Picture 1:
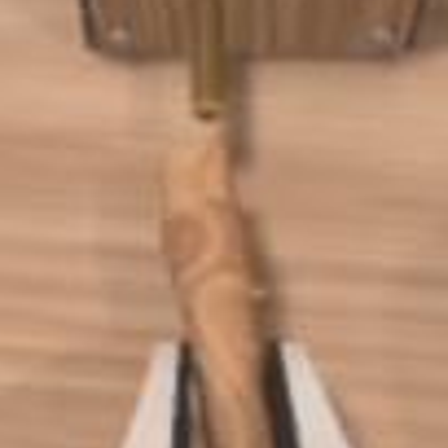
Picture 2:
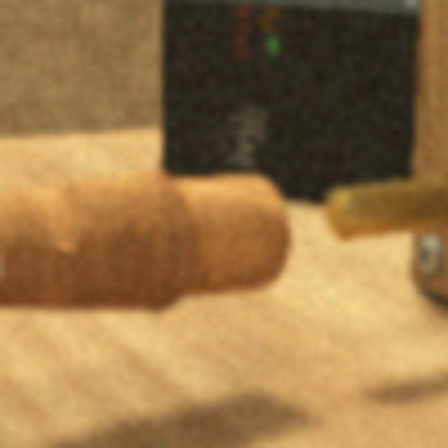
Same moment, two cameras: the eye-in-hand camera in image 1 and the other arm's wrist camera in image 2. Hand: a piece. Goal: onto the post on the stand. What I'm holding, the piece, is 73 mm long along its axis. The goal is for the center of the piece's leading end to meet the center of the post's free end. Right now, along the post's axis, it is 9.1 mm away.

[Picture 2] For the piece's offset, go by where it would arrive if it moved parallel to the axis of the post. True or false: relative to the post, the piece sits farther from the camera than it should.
True
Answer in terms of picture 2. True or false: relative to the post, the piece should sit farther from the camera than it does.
False
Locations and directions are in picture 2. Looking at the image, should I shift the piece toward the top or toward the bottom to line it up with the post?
Shift it toward the top of the image.
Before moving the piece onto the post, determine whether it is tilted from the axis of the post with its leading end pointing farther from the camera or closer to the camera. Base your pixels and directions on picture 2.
farther
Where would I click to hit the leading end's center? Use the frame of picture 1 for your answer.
(194, 162)
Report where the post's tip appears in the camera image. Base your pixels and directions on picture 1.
(207, 116)
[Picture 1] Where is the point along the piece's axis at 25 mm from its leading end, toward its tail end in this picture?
(213, 280)
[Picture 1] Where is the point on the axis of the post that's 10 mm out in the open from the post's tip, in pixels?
(207, 162)
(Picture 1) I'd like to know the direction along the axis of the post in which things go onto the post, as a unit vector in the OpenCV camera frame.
[0.00, -0.87, 0.49]
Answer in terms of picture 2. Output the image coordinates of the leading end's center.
(255, 233)
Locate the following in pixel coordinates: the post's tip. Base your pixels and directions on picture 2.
(332, 216)
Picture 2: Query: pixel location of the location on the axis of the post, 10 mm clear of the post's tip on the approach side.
(259, 225)
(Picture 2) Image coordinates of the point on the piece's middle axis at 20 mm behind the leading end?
(109, 243)
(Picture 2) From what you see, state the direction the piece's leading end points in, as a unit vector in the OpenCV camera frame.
[0.78, -0.01, 0.63]
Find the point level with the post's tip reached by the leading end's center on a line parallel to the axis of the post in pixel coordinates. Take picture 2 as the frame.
(321, 225)
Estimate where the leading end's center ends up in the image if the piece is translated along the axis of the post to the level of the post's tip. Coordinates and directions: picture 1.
(194, 121)
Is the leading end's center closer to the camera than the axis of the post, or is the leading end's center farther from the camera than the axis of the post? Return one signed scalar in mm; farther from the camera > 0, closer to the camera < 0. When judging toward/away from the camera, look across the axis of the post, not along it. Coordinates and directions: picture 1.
+1.6
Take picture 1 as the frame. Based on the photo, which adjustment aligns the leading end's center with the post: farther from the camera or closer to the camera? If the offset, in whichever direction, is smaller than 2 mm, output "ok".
ok
